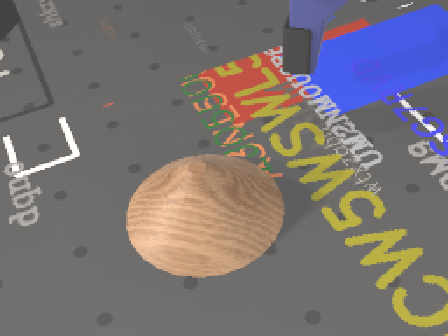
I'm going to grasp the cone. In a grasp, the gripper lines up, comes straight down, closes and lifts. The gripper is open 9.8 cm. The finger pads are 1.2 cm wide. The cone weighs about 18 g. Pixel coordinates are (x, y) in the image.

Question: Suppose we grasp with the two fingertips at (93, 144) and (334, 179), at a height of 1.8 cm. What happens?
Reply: It slips out of the fingers as they lift.
